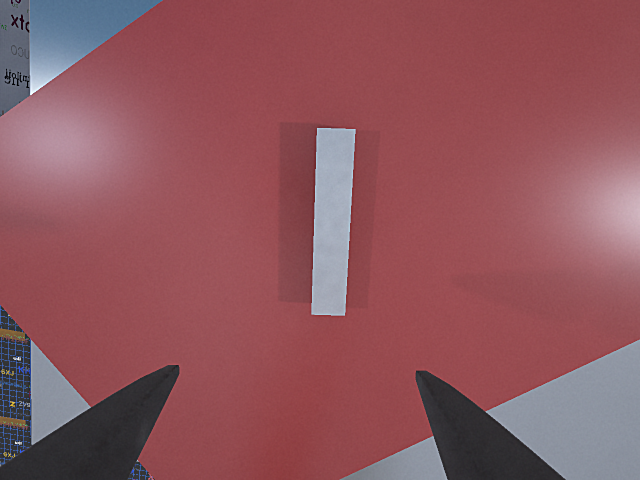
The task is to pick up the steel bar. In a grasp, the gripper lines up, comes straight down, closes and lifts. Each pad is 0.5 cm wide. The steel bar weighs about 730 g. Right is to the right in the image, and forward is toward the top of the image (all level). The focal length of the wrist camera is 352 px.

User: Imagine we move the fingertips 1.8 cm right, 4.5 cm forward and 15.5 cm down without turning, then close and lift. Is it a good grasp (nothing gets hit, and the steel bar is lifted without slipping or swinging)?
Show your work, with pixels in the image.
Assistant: Open fingertips: (270, 203) and (390, 206)
Their height above the table: 1.1 cm
Way in: clear.
The fingers overlap it by 1.1 cm from their tips.
Width at the pads: 2.7 cm
Once gripped, the pads press on it head-on.
Weight: about 730 g
Center of mass: (331, 225), 1.7 cm horizontally from the middle of where it's gripped
The pads can hold that.
Answer: Yes

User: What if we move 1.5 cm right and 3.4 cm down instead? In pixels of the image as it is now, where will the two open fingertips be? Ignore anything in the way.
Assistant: (235, 328) and (427, 332)

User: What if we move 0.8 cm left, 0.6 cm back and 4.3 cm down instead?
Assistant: (197, 330) and (379, 334)

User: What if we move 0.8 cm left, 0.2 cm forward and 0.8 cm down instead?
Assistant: (167, 353) and (392, 358)

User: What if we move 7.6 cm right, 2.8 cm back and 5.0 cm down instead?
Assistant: (353, 359) and (523, 362)
